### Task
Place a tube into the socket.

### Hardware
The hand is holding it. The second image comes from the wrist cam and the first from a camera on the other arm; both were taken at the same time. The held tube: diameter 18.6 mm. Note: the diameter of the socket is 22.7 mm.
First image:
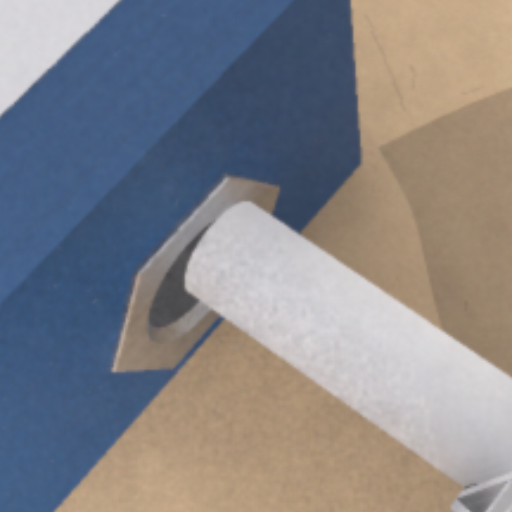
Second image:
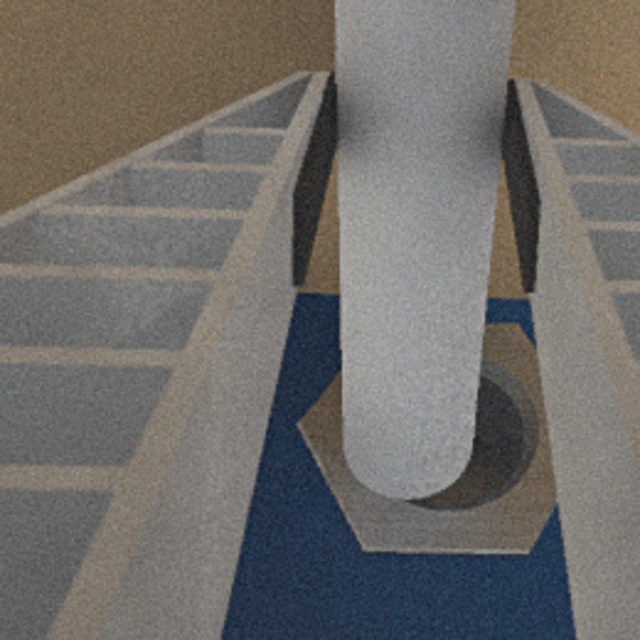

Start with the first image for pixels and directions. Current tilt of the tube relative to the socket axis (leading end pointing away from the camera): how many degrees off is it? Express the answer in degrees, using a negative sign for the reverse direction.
0
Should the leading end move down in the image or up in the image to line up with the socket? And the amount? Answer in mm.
Down, 6.2 mm
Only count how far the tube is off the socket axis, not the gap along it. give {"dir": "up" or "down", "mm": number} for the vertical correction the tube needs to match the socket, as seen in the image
{"dir": "down", "mm": 6.2}
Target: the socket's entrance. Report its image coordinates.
(200, 277)
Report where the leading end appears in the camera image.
(220, 247)
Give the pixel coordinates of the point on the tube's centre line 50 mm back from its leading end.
(458, 412)
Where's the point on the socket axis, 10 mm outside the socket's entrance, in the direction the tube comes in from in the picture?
(245, 309)
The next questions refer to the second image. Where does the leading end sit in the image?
(408, 439)
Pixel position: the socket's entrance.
(448, 425)
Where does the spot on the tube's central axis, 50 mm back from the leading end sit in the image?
(417, 195)
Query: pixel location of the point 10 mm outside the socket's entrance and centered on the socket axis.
(451, 384)
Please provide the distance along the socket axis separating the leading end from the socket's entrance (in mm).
0.2 mm
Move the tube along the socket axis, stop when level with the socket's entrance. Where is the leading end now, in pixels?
(408, 439)
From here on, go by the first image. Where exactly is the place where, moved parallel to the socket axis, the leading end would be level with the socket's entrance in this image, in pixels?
(220, 247)
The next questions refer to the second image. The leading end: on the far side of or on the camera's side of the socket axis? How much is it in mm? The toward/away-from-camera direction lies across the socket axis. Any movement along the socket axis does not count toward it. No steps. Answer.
Camera's side, 2.6 mm
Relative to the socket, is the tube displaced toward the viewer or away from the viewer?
Toward the viewer
